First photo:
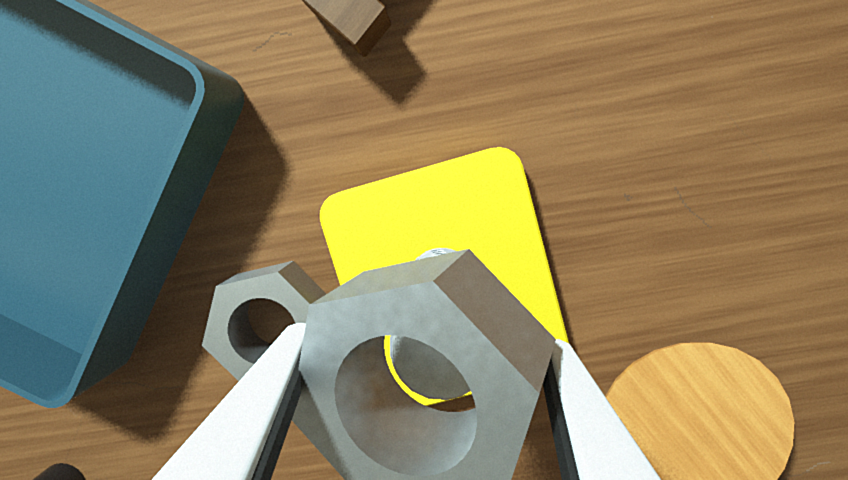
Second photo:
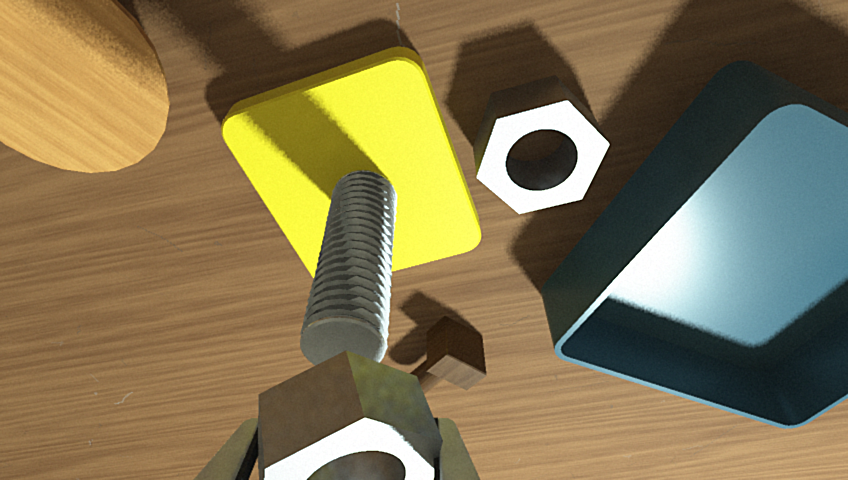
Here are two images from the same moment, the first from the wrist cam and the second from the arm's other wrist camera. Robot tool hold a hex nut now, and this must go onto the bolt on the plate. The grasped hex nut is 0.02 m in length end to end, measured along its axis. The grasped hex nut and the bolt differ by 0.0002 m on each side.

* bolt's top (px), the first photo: [441, 352]
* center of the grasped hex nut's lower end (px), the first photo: [442, 354]
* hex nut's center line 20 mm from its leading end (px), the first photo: [403, 406]
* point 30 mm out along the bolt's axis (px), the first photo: [440, 415]
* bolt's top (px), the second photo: [342, 348]
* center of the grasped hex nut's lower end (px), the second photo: [337, 415]
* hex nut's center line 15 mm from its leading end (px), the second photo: [349, 466]
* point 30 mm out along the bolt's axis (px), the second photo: [327, 453]
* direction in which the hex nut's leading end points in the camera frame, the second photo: [-0.30, -0.52, 0.80]
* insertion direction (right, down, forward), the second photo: [0.00, -0.63, 0.78]
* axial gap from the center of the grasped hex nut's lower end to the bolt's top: 16.5 mm
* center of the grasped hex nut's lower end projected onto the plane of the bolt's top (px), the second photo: [344, 362]
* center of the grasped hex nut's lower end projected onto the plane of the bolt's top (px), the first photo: [442, 327]
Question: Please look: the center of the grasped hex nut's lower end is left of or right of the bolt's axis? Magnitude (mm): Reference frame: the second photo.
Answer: right, 1.1 mm
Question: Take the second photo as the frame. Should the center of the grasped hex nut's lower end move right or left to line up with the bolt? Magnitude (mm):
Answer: left, 1.1 mm
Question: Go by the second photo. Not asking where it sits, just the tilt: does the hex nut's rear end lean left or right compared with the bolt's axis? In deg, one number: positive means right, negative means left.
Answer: +16
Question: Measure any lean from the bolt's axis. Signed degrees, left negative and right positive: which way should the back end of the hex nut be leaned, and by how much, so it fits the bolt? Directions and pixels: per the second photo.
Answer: -16°
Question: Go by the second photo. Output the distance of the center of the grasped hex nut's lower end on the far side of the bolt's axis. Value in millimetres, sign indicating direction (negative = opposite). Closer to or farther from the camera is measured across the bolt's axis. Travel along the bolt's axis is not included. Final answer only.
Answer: +5.8
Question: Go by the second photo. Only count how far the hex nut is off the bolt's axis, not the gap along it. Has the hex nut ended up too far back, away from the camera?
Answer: Yes
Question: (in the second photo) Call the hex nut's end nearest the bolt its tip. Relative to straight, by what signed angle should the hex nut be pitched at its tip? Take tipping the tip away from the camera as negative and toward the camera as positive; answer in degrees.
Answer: +9°
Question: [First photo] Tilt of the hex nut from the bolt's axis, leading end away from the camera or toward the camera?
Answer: toward
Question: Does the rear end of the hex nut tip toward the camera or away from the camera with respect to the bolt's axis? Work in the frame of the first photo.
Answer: away
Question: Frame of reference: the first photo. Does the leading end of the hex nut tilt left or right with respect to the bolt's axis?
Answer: right
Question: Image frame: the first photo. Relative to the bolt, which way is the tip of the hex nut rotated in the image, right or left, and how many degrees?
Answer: Right, 18 degrees
